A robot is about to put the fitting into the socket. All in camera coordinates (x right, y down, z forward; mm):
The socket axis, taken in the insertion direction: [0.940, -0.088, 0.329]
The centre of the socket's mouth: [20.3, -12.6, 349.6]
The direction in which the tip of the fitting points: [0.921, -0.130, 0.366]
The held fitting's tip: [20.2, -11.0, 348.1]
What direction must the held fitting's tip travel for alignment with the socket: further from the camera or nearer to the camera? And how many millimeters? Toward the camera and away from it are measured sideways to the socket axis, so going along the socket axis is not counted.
further, 1.4 mm
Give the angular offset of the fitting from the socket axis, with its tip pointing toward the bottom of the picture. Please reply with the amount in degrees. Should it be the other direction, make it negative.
-2.4
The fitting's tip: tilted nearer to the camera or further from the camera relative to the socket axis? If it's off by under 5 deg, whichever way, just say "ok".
ok
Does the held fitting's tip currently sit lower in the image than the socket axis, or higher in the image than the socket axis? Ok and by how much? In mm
lower, 1.5 mm
